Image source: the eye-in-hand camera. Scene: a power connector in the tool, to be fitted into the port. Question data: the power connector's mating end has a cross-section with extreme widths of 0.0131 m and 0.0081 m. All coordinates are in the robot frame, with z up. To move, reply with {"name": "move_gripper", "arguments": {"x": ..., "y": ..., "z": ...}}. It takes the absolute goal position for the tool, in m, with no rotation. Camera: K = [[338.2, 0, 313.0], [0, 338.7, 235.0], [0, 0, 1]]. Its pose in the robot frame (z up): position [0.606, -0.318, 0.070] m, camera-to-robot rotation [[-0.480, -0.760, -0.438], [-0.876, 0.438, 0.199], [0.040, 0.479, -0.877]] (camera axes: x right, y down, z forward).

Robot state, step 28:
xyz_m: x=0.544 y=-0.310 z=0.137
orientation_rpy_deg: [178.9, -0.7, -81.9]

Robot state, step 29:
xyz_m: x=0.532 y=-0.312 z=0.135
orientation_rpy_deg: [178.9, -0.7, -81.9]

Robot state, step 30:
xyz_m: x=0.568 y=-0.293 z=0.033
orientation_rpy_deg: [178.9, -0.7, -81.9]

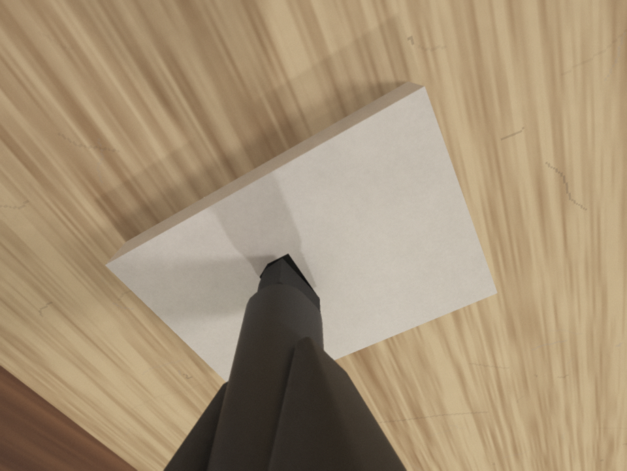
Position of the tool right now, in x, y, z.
x=0.568 y=-0.293 z=0.033
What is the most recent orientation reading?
[178.9, -0.7, -81.9]
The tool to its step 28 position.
{"name": "move_gripper", "arguments": {"x": 0.544, "y": -0.310, "z": 0.137}}
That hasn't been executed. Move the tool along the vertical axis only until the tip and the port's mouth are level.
{"name": "move_gripper", "arguments": {"x": 0.568, "y": -0.293, "z": 0.032}}
